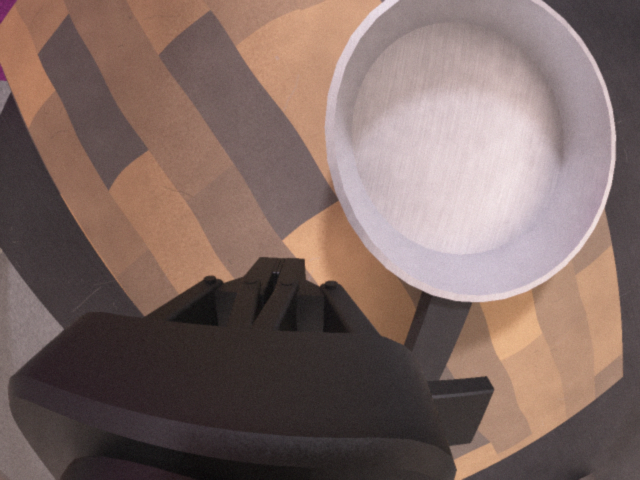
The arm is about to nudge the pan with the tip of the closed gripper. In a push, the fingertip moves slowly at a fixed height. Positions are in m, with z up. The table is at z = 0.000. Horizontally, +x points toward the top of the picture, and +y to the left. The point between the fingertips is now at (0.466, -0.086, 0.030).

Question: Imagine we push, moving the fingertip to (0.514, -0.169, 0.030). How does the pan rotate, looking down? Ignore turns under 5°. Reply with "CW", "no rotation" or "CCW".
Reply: no rotation

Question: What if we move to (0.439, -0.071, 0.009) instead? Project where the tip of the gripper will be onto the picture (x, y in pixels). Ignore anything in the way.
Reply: (262, 308)

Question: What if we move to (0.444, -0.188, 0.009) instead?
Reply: (471, 298)

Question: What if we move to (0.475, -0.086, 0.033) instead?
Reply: (280, 261)
